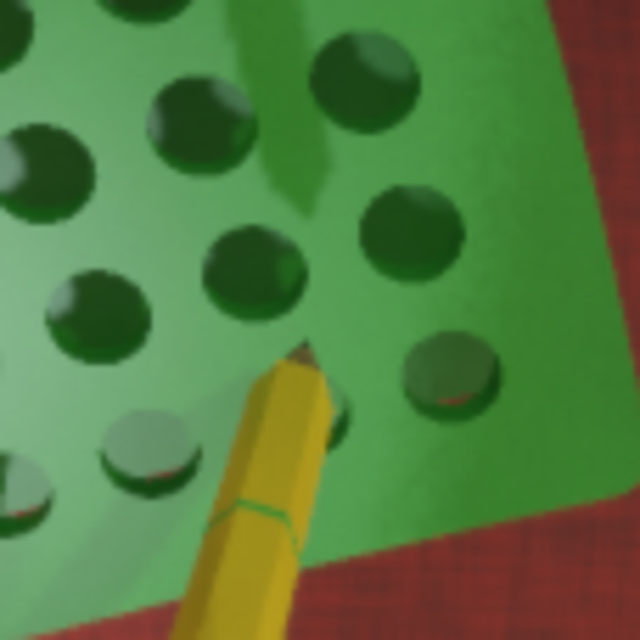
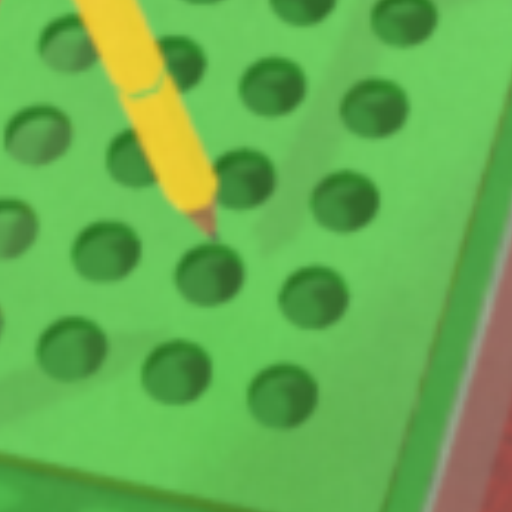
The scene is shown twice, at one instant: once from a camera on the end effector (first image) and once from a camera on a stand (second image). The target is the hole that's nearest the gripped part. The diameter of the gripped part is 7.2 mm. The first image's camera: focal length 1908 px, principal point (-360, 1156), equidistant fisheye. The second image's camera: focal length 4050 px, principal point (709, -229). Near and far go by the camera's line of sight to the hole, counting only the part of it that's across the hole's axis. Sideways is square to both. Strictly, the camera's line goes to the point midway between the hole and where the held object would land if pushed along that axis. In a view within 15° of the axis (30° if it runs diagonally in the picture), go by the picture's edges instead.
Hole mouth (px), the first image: (254, 274)
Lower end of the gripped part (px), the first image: (306, 344)
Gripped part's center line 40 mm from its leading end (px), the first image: (251, 548)
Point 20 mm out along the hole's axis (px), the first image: (274, 358)
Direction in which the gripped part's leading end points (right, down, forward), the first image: [0.38, -0.70, 0.60]
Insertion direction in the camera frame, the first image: [0.18, -0.74, 0.65]
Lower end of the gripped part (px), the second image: (215, 239)
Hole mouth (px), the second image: (209, 274)
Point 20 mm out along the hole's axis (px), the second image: (194, 211)
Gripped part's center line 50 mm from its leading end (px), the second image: (118, 29)
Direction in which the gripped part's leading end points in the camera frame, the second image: [0.17, 0.64, 0.75]
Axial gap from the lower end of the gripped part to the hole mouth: 15.5 mm
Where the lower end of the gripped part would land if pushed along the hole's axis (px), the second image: (226, 287)
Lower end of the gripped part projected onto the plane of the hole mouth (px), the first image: (288, 280)
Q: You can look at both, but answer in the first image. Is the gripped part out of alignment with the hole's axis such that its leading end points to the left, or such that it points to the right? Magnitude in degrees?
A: Right, 11°
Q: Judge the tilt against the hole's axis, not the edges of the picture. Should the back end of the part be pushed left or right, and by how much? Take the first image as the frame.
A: Right, 11°
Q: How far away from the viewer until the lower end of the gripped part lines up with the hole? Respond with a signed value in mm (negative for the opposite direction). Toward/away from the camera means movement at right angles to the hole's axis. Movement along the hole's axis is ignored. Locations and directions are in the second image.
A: 2.8
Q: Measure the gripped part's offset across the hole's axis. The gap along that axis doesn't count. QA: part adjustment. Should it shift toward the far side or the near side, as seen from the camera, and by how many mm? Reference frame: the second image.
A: Far side, 2.8 mm
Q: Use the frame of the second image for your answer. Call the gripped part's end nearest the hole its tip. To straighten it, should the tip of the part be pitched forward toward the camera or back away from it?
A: The tip should be pitched back away from the camera.
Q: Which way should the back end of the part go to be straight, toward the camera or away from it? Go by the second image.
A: Toward the camera, by 10°.
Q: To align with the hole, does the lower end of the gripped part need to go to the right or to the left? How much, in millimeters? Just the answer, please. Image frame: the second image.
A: Left, 1.9 mm
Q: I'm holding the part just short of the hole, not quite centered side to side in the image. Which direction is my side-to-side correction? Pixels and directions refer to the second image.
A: Leftward.
